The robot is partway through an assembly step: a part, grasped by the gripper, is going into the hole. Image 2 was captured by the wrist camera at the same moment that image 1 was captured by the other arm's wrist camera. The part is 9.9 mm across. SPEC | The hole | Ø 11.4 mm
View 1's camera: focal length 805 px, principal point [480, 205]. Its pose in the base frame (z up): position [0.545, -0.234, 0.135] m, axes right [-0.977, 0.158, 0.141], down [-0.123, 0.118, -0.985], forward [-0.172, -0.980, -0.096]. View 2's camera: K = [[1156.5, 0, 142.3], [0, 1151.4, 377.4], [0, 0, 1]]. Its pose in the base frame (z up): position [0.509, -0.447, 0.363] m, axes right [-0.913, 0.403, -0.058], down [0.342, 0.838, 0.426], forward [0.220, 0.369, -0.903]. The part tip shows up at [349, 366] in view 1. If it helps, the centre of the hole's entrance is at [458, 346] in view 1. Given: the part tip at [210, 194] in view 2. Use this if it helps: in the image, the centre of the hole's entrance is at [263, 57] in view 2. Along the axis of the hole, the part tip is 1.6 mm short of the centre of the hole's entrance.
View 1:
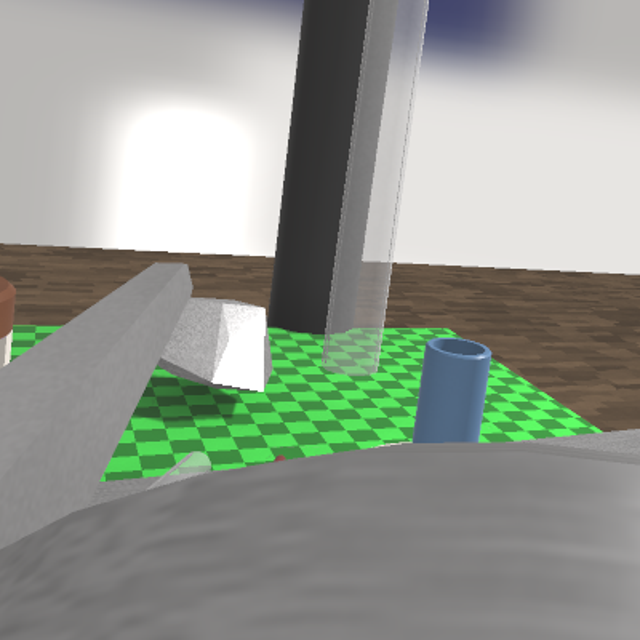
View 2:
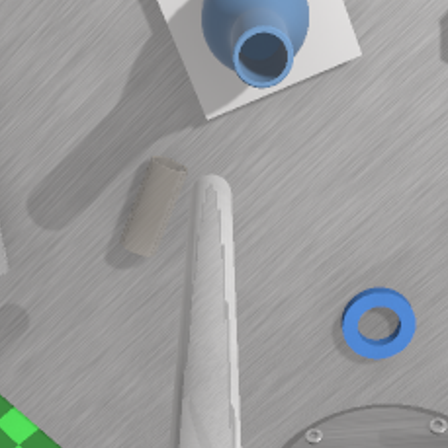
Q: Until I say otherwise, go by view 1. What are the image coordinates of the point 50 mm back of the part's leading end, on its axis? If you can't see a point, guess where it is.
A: [388, 84]
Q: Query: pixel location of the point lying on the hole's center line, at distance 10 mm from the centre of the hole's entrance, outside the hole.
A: [465, 300]
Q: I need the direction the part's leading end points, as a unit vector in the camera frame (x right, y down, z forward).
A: [-0.14, 0.99, 0.08]
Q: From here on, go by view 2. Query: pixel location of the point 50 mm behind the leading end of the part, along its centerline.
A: [209, 259]
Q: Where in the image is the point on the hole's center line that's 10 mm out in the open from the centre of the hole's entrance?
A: [264, 65]
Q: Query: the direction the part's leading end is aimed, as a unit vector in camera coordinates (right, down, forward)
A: [0.06, -0.41, 0.91]
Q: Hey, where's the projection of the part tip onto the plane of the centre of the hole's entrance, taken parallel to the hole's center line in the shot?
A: [210, 192]
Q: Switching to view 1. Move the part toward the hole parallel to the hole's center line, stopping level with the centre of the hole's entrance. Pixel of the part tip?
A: [348, 375]
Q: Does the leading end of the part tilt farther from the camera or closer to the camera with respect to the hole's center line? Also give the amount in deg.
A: Closer, 1 deg
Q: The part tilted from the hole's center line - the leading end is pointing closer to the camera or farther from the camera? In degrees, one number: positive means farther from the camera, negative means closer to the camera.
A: -1
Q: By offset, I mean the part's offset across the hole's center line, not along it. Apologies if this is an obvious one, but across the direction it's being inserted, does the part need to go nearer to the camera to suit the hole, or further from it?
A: further
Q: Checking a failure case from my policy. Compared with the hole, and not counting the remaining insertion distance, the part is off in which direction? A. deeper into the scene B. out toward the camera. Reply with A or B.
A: B
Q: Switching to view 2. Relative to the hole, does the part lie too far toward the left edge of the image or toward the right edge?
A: It lies too far toward the left edge.
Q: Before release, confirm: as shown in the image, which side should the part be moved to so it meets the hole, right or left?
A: Right
